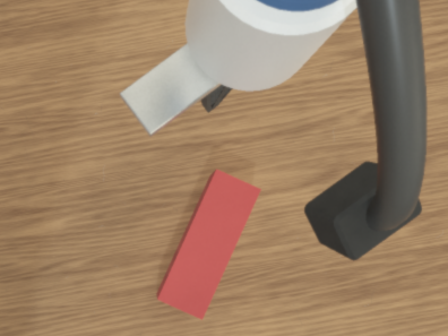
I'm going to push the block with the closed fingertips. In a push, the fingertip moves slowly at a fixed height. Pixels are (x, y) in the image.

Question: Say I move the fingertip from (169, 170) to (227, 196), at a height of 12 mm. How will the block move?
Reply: It slides, and turns clockwise by about 20° (seen from above).
